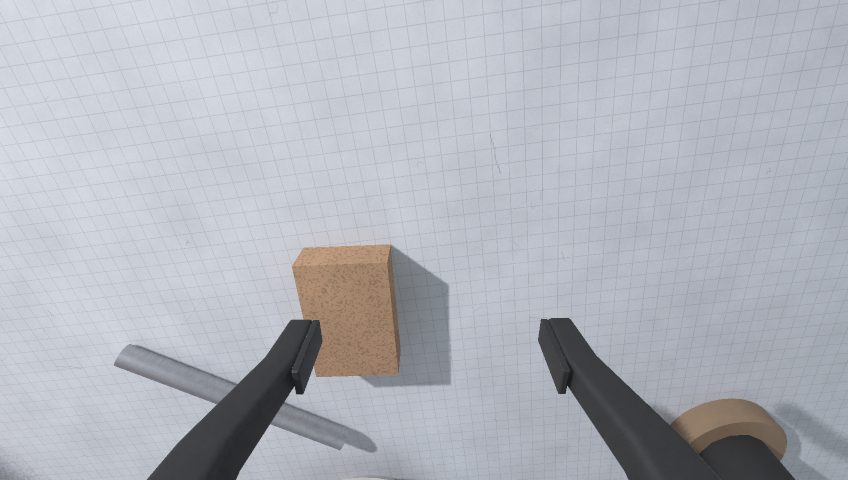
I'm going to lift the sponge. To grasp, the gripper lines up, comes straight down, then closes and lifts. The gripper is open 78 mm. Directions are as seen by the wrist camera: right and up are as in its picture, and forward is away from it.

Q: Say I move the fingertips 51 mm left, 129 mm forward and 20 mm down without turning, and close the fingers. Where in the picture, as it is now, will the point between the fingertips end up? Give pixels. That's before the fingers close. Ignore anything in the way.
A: (352, 316)

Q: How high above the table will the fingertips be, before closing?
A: 17 mm

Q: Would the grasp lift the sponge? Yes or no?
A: Yes

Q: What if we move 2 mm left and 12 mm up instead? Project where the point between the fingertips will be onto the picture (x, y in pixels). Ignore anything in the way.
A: (425, 295)

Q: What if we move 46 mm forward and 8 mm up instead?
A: (428, 290)

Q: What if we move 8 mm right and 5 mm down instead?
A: (453, 343)

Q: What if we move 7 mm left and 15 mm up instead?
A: (410, 286)

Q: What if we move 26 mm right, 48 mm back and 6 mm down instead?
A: (542, 400)

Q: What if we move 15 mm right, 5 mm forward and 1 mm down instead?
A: (470, 328)

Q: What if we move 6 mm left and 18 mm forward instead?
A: (415, 319)

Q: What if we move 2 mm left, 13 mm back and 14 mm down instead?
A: (425, 381)
